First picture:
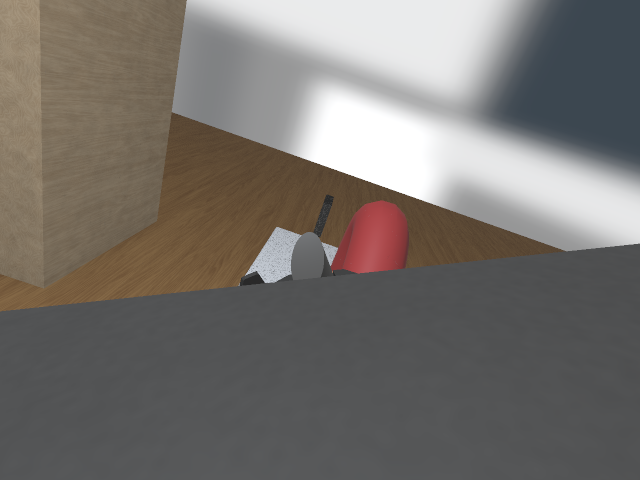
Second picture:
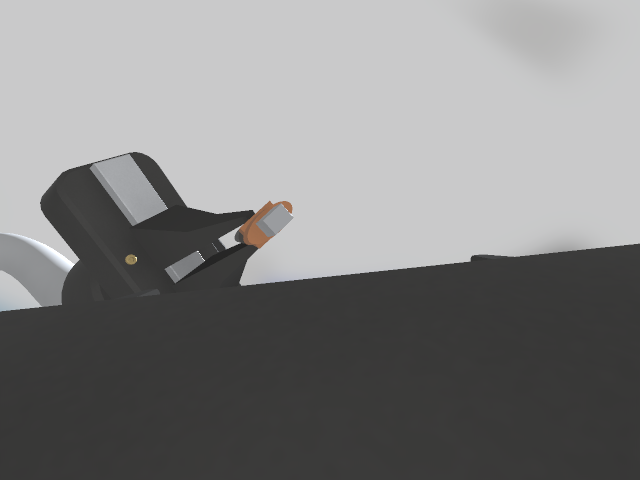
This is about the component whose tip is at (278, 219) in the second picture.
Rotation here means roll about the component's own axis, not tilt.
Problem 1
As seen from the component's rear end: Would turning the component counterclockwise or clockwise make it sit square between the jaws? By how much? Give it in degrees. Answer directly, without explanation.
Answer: counterclockwise, 10 degrees
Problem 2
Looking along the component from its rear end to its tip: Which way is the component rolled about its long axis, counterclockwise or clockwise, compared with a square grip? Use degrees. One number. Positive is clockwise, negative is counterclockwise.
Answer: 10
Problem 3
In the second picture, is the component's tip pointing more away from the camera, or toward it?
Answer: toward
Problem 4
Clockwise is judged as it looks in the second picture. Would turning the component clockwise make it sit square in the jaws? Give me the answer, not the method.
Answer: yes
